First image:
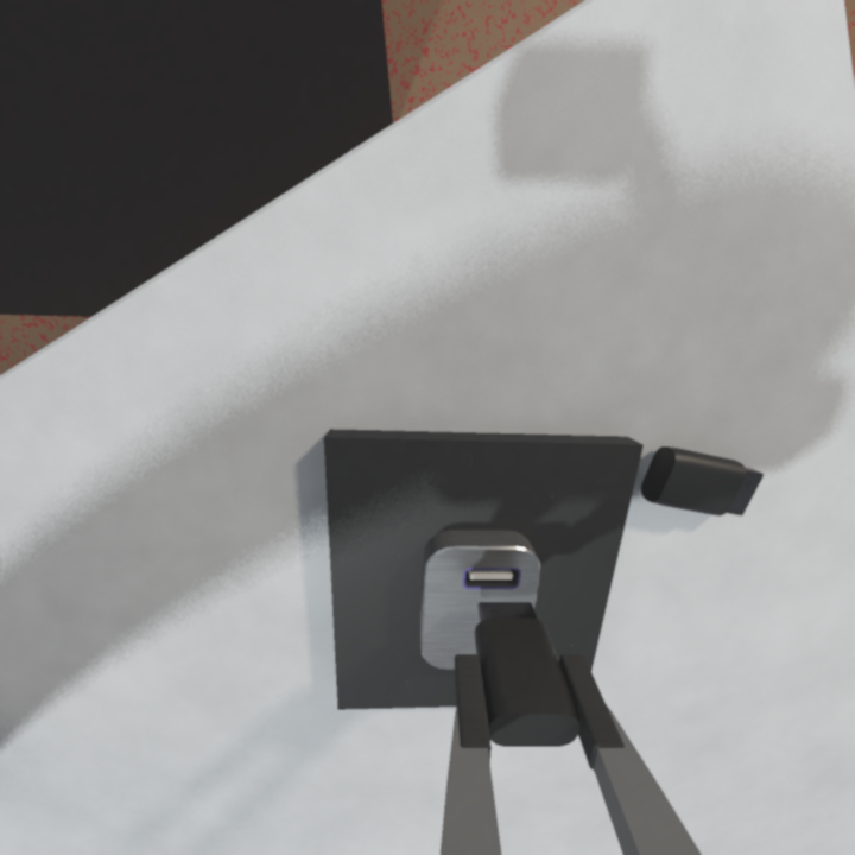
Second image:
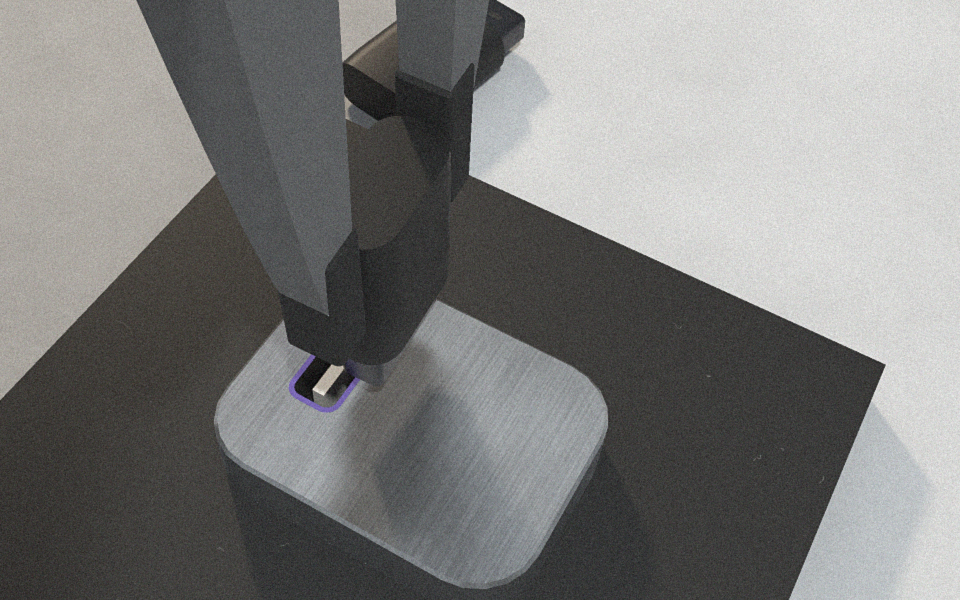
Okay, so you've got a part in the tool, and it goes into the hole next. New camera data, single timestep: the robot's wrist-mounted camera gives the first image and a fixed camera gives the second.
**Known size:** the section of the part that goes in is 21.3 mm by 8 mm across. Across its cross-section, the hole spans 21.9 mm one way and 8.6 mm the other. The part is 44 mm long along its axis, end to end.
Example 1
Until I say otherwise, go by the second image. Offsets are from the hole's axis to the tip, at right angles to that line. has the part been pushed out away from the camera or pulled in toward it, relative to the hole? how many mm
pulled in toward the camera, 1.3 mm
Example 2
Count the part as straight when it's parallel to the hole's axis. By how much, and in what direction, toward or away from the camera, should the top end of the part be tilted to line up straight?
3° away from the camera
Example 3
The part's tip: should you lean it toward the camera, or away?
toward
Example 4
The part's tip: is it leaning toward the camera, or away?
away
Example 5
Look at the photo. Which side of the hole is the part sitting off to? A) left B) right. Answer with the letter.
B
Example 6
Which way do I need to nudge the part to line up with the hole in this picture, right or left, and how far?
Left, 8.5 mm
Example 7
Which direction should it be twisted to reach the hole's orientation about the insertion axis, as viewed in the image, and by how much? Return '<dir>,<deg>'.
clockwise,2
